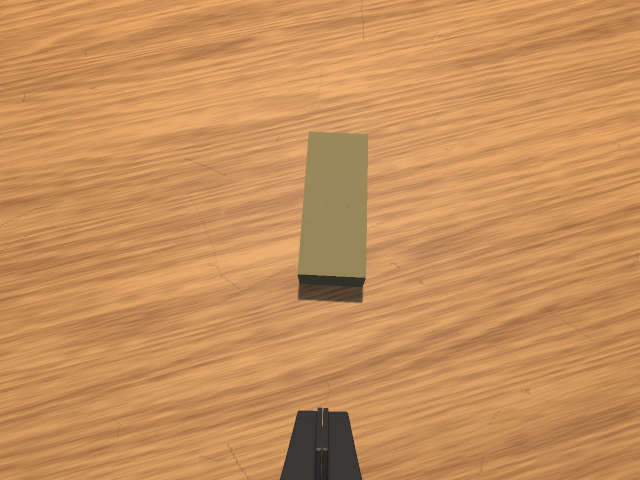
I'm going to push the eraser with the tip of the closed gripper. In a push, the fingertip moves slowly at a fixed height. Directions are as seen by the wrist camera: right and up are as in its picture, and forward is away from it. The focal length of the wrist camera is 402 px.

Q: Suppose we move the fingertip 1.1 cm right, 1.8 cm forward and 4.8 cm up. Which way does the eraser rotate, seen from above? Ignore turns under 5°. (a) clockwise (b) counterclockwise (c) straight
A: b

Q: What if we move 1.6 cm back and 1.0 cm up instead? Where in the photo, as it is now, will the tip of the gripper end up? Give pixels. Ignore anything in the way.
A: (322, 412)
